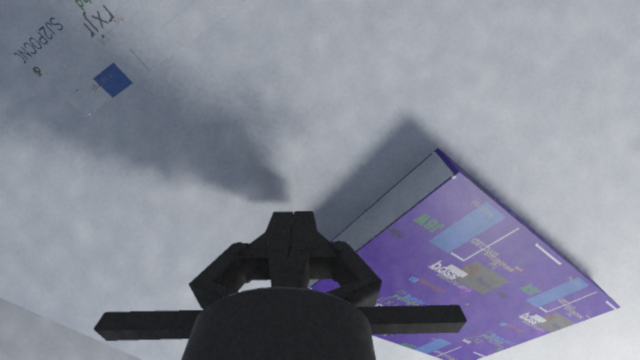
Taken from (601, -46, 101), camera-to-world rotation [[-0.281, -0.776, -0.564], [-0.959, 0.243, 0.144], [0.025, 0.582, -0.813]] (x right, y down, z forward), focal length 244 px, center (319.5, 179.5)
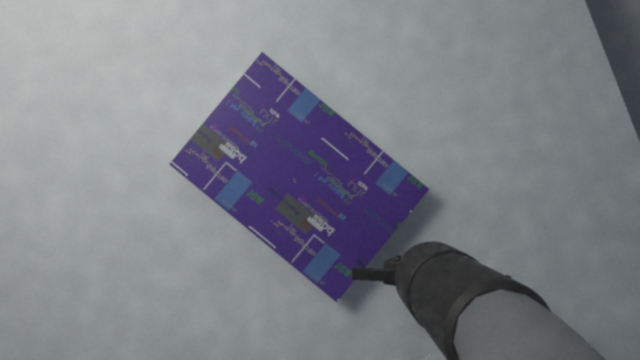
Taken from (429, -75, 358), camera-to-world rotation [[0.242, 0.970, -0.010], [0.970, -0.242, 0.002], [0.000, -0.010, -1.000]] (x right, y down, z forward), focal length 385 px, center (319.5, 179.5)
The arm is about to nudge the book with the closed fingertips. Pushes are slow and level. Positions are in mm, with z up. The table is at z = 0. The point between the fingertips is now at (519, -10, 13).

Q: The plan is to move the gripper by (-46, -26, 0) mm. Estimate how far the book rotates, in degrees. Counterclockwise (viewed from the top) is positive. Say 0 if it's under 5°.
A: 0
